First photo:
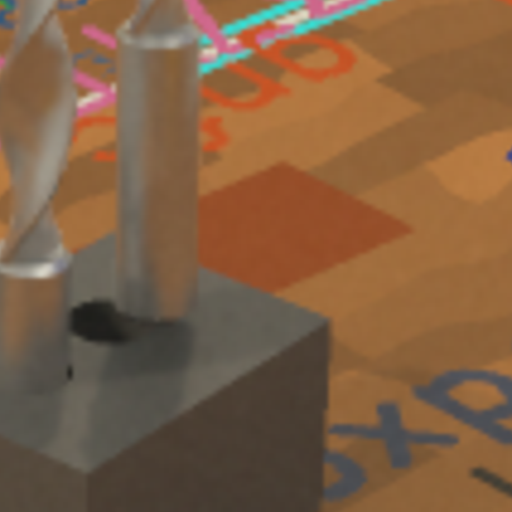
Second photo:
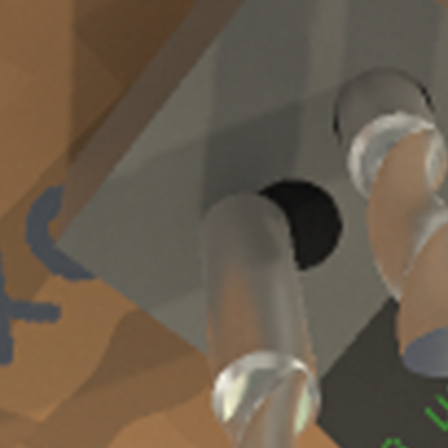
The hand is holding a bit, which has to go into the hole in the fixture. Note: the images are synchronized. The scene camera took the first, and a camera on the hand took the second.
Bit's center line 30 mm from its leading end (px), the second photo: (265, 394)
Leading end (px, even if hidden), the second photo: (244, 231)
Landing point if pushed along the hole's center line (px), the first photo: (155, 323)
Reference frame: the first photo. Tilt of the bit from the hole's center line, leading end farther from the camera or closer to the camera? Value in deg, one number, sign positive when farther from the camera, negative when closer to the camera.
-5.1
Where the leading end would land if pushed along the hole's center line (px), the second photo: (243, 225)
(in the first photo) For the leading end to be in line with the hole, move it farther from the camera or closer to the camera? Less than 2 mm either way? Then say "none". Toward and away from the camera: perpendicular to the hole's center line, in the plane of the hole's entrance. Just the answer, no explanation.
none
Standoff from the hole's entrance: 1 mm
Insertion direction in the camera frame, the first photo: [-0.07, 0.89, 0.45]
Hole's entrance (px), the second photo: (293, 225)
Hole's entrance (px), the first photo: (109, 321)
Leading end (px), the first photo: (155, 311)
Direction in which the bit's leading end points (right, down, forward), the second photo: [0.02, -0.33, 0.94]
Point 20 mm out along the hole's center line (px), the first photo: (115, 150)
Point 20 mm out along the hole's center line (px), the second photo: (306, 308)
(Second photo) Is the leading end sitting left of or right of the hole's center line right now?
Left
